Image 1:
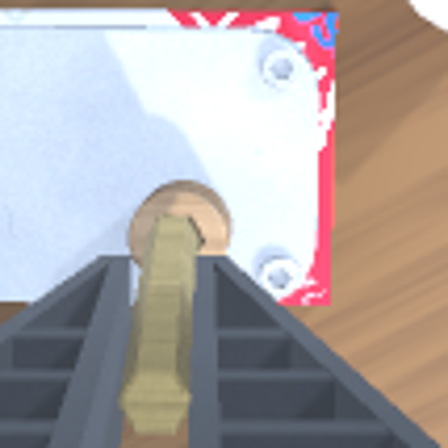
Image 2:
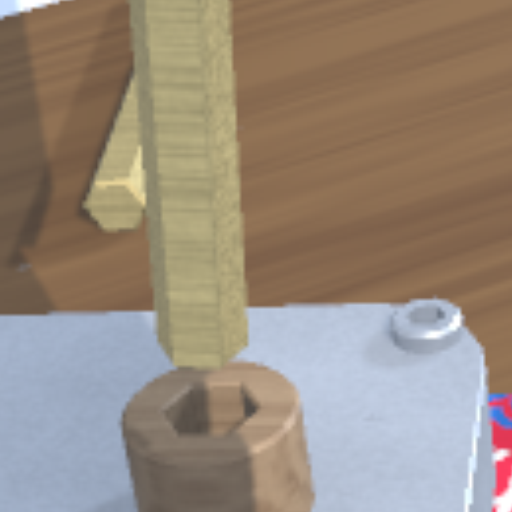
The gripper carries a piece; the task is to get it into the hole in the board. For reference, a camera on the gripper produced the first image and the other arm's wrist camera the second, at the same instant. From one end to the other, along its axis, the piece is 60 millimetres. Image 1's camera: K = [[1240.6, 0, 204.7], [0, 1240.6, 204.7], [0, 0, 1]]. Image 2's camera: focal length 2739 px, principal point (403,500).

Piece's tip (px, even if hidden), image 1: (172,235)
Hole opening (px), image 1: (177,239)
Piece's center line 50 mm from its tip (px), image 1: (159,364)
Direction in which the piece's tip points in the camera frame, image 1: [0.00, -0.24, 0.97]
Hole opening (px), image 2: (209,408)
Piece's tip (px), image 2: (203,346)
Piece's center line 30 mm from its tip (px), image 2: (180,17)
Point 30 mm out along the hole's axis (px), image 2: (151,74)
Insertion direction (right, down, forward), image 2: [0.10, 0.79, 0.60]
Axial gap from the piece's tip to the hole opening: 4.9 mm
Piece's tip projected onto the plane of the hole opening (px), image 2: (211,397)
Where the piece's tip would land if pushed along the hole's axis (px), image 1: (176,229)
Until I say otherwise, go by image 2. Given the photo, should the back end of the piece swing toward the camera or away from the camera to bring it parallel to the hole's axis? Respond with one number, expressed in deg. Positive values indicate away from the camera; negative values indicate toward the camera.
5
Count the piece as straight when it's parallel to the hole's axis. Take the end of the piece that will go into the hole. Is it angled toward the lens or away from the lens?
Away from the lens
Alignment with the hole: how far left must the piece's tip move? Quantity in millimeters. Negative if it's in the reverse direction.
0.3
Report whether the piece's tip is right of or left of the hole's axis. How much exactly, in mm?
Right, 0.3 mm
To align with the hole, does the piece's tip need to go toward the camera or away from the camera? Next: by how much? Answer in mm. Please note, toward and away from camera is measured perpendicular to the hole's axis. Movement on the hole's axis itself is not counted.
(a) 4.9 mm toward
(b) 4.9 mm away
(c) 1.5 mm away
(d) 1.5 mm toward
d
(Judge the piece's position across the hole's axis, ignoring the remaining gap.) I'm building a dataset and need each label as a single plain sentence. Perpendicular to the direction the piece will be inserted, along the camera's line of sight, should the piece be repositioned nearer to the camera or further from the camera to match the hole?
It should be repositioned nearer to the camera.
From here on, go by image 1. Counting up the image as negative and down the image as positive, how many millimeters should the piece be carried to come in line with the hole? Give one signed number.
+1.5 mm
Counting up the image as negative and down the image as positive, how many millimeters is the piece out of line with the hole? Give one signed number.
-1.5 mm
